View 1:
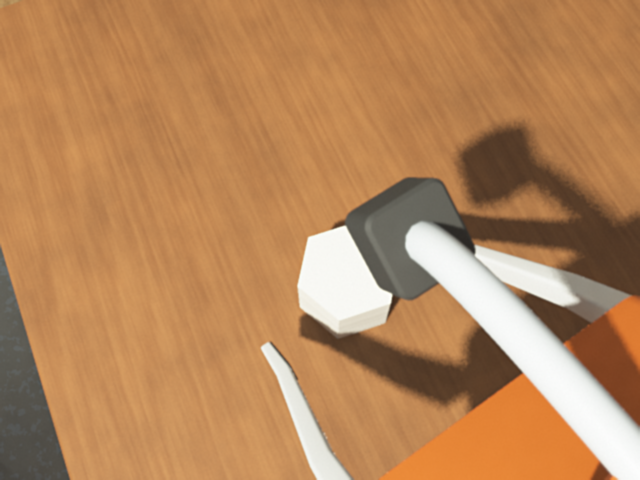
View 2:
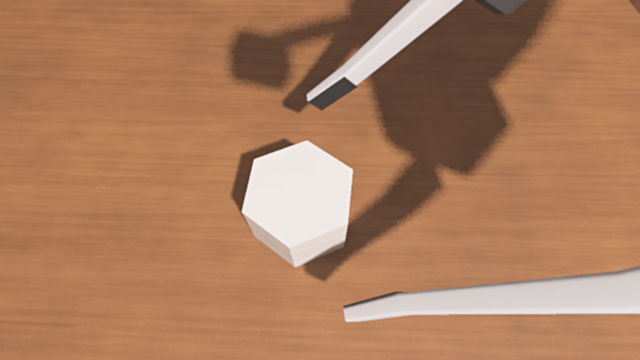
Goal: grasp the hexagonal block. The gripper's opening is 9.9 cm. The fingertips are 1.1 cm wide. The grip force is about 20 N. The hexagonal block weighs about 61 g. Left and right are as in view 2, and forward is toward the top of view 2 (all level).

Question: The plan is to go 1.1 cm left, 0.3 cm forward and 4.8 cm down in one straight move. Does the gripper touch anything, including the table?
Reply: Yes
